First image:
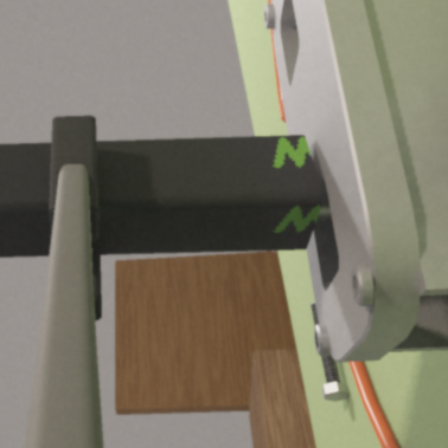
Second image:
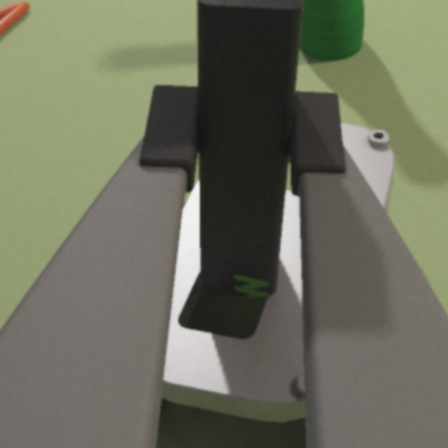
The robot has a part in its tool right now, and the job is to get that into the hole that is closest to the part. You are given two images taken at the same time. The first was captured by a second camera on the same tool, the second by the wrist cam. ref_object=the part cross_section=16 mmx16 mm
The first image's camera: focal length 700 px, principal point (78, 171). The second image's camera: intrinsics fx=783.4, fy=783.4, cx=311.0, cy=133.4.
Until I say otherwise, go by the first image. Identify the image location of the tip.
(303, 192)
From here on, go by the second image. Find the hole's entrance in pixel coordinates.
(225, 301)
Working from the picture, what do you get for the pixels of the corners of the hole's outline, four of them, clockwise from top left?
(201, 265), (274, 278), (252, 341), (173, 326)
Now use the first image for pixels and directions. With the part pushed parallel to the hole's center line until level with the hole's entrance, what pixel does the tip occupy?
(317, 191)
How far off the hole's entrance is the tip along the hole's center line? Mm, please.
2.3 mm
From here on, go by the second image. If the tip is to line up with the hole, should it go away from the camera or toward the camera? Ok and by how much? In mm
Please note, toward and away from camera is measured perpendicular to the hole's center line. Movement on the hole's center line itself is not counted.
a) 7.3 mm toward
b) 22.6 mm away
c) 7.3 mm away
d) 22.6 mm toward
a
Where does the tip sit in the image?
(239, 265)
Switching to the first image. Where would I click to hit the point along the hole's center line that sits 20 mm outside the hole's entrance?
(207, 243)
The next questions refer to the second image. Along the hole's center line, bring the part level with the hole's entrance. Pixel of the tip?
(240, 272)
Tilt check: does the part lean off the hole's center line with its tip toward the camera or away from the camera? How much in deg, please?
Away, 3°
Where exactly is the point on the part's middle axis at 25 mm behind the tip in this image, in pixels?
(243, 180)
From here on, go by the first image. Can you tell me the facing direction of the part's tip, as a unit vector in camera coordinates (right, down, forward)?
[1.00, -0.03, -0.03]
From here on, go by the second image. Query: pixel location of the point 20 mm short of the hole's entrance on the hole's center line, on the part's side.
(216, 234)
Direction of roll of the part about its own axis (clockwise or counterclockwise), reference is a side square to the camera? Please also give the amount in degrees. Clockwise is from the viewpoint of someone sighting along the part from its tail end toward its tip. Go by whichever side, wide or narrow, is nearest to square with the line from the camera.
0°
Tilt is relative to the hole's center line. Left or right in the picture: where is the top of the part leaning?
Right
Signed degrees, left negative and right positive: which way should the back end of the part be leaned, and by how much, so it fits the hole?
-6°
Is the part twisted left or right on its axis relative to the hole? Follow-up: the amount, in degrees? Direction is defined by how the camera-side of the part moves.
Right, 16°
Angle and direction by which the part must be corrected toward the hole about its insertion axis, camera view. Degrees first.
16° clockwise
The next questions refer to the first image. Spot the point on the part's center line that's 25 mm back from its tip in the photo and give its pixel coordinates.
(162, 196)
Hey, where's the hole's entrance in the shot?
(324, 235)
